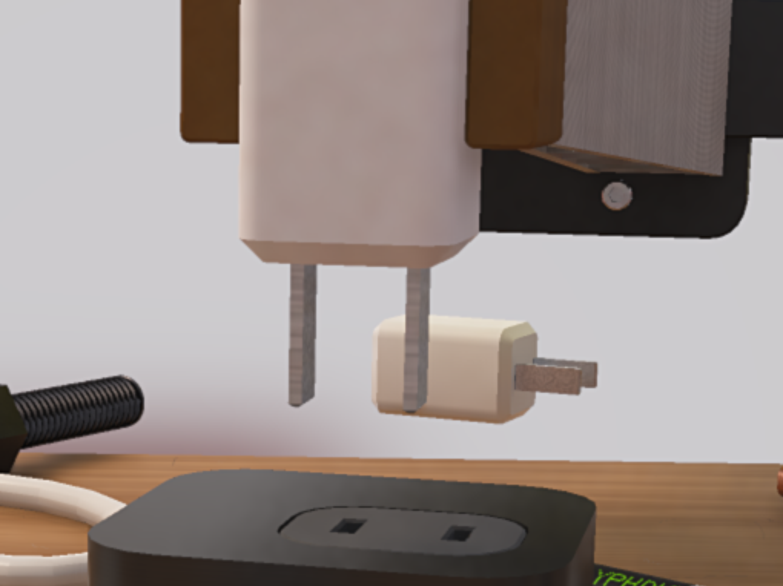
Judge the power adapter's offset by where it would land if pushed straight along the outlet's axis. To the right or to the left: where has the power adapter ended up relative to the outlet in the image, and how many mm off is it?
To the left, 5.4 mm
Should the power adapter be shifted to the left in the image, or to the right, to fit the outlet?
It should be shifted to the right.
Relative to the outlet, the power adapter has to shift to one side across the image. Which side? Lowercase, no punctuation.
right
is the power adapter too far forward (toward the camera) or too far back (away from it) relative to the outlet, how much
too far forward, 6.4 mm
